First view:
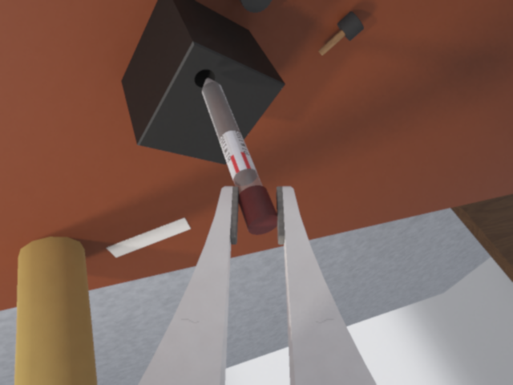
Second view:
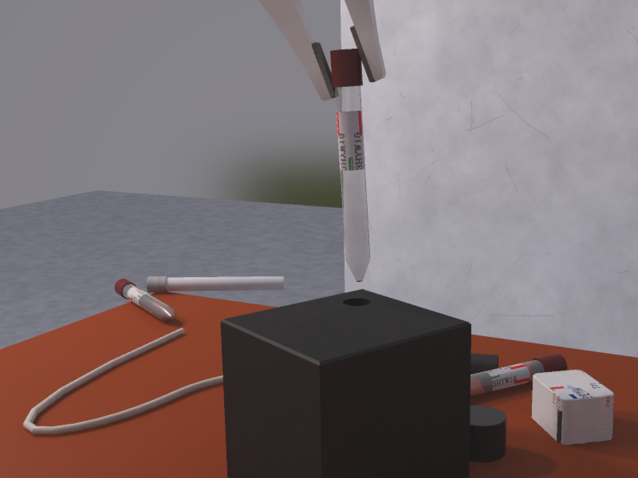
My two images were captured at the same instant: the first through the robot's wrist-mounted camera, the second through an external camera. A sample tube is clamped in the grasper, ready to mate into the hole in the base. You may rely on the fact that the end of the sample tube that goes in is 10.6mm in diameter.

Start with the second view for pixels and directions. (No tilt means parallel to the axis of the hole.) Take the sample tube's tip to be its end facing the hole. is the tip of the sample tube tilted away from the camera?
no
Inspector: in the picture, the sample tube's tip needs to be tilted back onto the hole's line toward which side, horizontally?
Left
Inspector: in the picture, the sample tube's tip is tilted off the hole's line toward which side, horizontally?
Right
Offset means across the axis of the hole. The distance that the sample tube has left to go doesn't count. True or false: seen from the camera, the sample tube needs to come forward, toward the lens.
True
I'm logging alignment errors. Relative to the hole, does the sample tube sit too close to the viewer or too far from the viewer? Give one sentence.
It sits too far from the viewer.
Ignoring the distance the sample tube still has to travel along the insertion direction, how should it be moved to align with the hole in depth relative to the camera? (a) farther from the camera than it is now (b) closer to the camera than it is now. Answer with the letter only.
b
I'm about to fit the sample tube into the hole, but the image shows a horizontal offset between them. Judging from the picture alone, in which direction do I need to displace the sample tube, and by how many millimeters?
Left, 1 mm.
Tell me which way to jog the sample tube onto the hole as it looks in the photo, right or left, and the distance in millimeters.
Left, 1 millimeter
